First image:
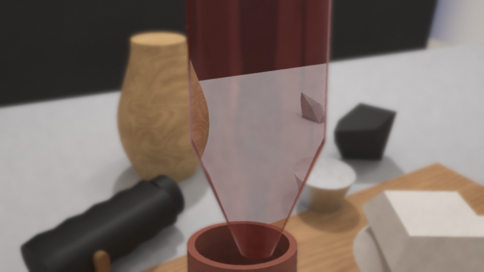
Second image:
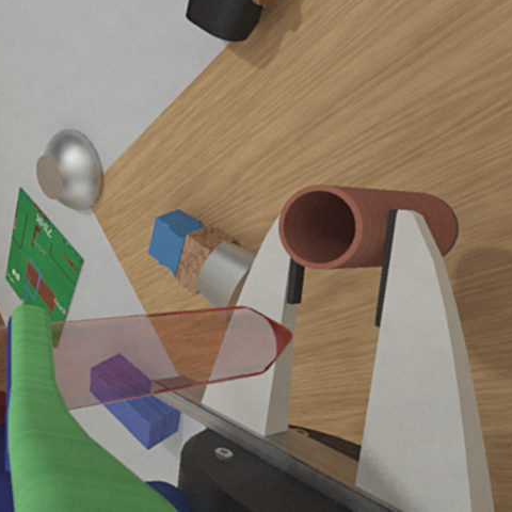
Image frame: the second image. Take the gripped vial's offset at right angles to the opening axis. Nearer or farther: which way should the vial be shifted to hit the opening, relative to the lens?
Nearer
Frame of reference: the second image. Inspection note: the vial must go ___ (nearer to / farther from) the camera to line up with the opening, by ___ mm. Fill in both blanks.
Nearer to, 5.5 mm
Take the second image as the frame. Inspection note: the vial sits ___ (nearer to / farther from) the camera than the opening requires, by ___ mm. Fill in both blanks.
Farther from, 5.5 mm
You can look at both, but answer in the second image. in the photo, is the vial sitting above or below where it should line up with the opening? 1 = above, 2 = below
2
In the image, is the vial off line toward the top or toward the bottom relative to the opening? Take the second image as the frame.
Toward the bottom
